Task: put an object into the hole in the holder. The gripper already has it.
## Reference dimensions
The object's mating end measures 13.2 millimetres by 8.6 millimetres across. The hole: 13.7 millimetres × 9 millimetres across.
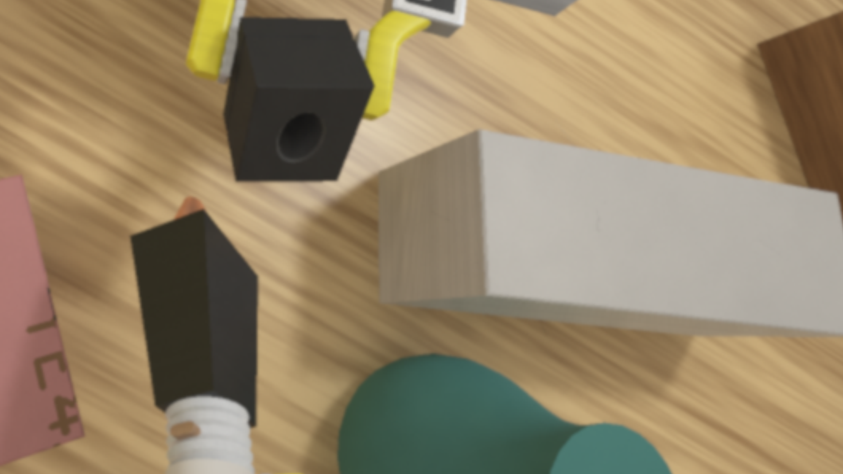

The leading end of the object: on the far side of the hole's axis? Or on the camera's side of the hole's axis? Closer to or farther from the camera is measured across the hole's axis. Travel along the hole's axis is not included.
far side

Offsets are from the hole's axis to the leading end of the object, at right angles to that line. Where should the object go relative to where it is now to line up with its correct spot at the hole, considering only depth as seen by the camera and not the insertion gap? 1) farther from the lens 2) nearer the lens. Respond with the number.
2

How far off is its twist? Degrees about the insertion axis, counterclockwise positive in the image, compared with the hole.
+32.7

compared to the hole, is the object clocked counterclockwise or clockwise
counterclockwise
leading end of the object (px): [193, 204]
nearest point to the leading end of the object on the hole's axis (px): [303, 145]
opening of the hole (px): [300, 138]

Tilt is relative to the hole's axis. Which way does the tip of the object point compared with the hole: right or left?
Right
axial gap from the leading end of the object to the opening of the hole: 2 mm

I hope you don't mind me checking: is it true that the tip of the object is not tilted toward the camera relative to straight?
Yes
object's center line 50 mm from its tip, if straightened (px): [220, 429]

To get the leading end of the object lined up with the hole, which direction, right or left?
right
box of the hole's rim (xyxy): [278, 114, 323, 160]
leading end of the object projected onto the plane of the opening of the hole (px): [192, 197]
